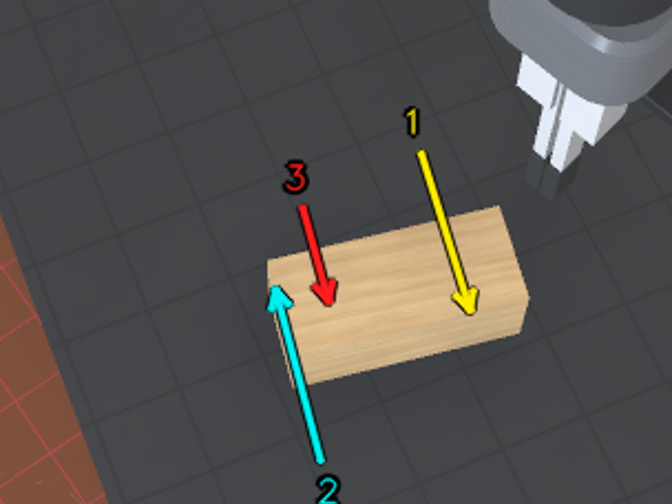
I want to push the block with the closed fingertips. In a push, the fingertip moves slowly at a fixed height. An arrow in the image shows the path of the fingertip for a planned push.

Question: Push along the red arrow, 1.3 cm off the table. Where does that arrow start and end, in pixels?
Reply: From [302, 207] to [328, 301]

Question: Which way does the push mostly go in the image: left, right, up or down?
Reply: down

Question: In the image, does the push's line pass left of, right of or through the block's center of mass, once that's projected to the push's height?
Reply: Left of it

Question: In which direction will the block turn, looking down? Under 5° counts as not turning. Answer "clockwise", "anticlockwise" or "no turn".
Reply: anticlockwise
